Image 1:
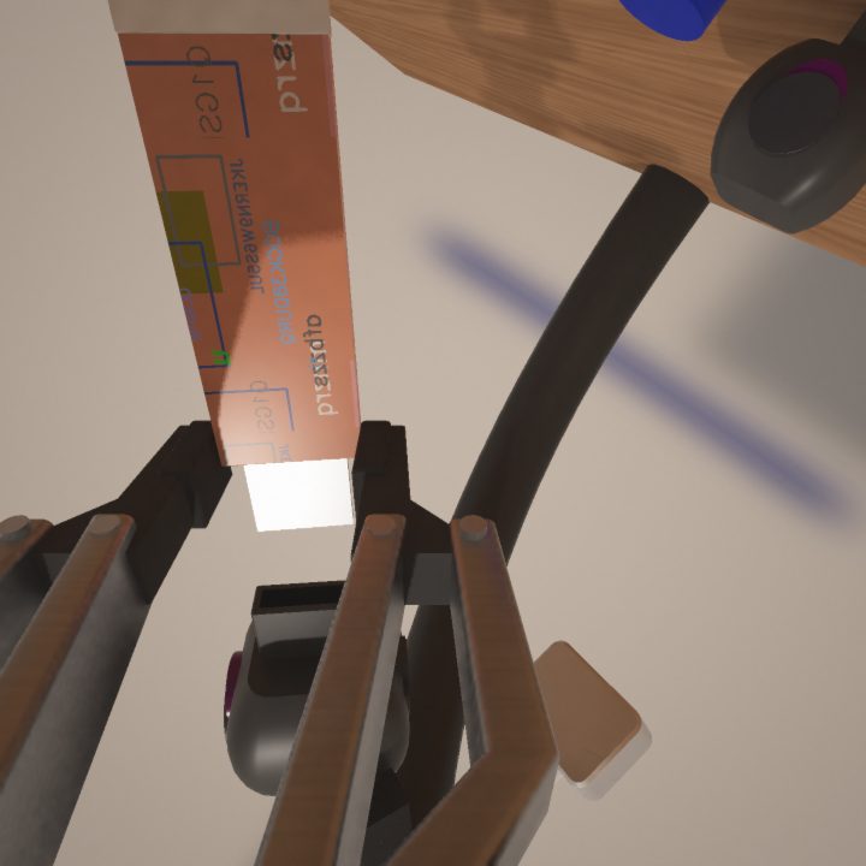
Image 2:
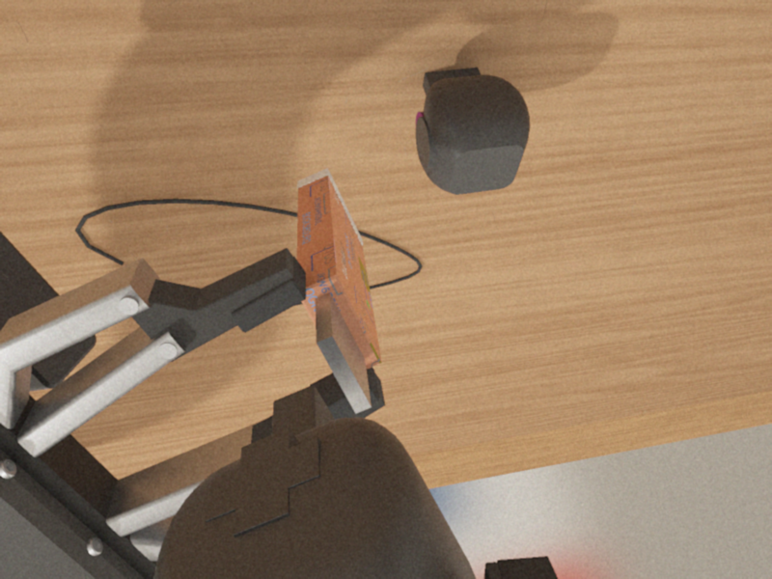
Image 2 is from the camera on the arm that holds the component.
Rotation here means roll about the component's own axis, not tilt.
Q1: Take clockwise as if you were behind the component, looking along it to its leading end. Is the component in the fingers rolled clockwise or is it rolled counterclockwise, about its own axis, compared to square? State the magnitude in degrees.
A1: 23.5 degrees counterclockwise
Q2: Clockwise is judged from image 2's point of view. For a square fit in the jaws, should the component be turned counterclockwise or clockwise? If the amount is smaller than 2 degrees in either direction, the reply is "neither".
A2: clockwise
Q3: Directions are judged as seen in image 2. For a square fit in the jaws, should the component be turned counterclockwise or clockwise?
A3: clockwise
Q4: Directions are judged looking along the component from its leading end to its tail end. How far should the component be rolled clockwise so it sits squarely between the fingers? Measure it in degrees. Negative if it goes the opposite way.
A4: -23.5
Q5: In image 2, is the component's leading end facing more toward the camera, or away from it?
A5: away
